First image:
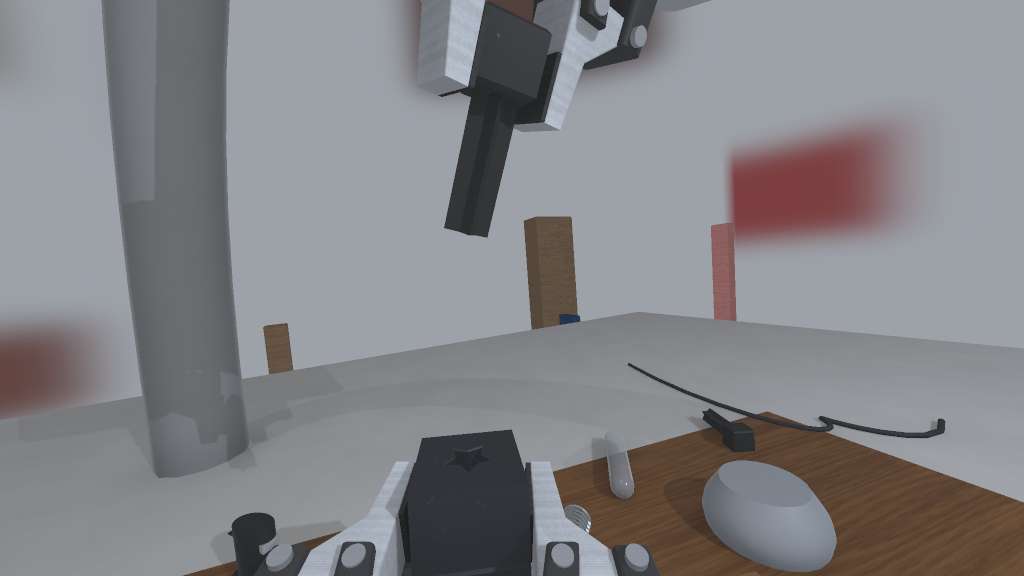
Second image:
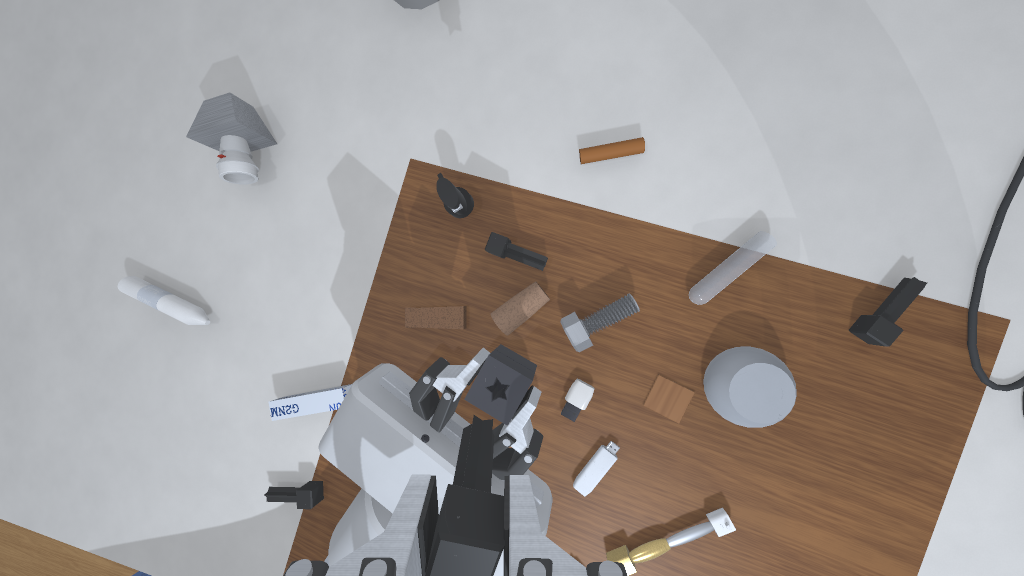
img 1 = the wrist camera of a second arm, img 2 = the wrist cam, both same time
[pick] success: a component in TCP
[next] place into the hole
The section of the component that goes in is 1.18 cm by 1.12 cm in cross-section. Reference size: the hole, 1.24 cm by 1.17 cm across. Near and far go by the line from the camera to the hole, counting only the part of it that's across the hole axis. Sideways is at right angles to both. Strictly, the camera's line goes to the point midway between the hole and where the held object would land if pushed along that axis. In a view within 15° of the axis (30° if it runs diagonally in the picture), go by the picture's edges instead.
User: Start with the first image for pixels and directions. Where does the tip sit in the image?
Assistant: [464, 232]
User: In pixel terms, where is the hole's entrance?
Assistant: [468, 457]
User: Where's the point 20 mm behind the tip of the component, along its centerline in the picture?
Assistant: [481, 154]
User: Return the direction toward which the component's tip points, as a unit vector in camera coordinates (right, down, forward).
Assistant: [-0.25, 0.94, 0.23]
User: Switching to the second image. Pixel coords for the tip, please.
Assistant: [480, 427]
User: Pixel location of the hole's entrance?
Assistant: [498, 390]
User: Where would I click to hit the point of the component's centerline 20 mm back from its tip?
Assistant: [474, 470]
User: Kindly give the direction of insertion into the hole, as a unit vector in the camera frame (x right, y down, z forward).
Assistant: [0.13, 0.01, 0.99]
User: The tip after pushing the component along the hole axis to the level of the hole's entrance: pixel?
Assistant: [504, 386]
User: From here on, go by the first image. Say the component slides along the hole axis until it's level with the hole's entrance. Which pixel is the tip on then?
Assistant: [474, 449]
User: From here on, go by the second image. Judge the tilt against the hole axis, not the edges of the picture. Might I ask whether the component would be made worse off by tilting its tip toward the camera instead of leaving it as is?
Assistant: Yes
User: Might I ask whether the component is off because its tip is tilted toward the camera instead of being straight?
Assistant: Yes
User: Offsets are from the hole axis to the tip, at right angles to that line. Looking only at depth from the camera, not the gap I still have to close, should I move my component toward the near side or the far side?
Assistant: Toward the far side.
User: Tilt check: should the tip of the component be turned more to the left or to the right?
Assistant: right
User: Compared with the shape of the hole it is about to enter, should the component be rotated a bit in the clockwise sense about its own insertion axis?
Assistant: Yes
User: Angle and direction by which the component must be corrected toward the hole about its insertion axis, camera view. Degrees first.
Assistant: 12° clockwise
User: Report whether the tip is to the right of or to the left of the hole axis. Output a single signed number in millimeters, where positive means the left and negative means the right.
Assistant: -1.7
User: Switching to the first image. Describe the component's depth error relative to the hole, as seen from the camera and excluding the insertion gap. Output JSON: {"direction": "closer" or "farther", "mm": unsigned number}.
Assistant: {"direction": "farther", "mm": 3.7}
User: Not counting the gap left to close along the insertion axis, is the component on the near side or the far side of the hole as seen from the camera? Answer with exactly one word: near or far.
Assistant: far
